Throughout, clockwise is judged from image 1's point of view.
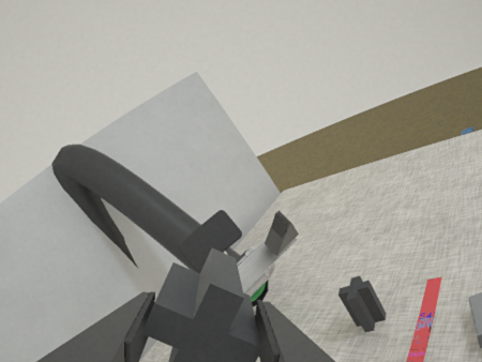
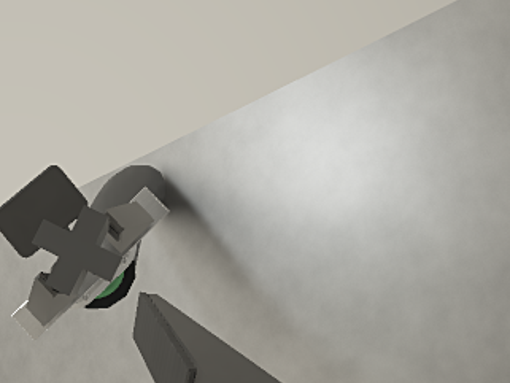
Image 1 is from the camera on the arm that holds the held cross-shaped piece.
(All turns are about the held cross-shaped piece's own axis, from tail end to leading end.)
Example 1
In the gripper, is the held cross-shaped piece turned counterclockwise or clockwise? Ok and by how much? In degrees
20° clockwise
